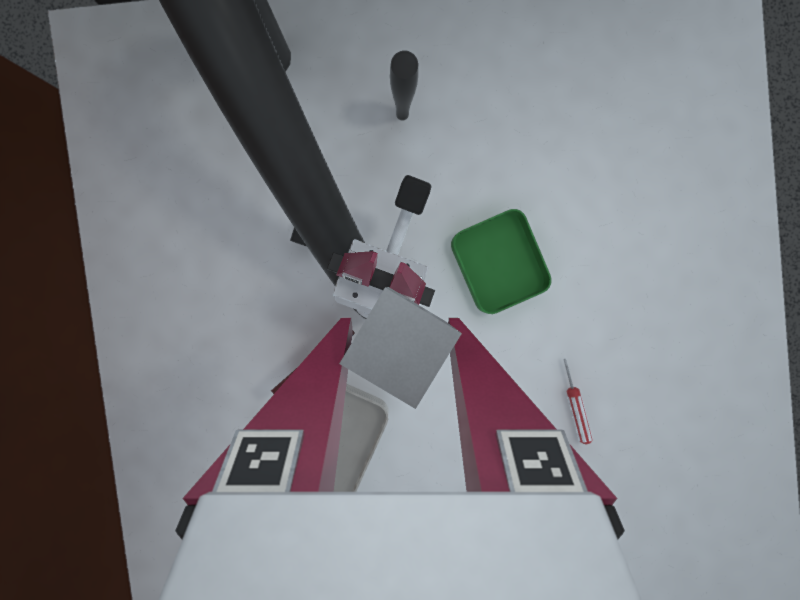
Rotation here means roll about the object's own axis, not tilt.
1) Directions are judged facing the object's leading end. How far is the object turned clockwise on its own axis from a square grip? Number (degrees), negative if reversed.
-31
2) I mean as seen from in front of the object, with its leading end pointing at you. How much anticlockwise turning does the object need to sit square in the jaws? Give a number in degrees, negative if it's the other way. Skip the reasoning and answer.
-31
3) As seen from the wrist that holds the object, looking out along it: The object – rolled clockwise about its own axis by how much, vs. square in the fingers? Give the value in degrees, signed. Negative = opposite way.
31
